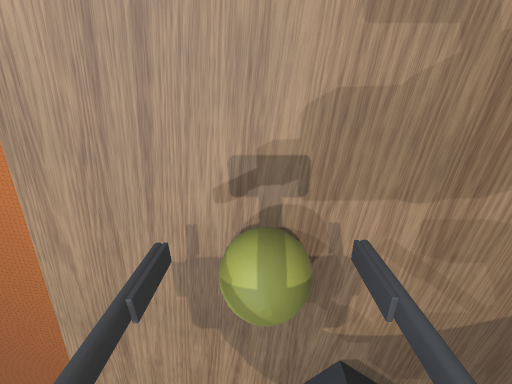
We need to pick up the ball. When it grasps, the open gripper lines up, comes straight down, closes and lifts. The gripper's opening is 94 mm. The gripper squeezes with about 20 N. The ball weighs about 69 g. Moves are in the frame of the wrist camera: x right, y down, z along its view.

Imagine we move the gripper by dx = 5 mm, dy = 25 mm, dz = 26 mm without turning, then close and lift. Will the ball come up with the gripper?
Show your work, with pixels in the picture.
Open fingertips: (193, 280) and (342, 279)
Their height above the table: 37 mm
Way in: clear.
The fingers overlap it by 23 mm from their tips.
Width at the pads: 58 mm
Once gripped, the pads press on it about 10° from head-on.
Weight: about 69 g
Center of mass: (265, 273), 1 mm horizontally from the middle of where it's gripped
The pads can hold that.
Answer: Yes
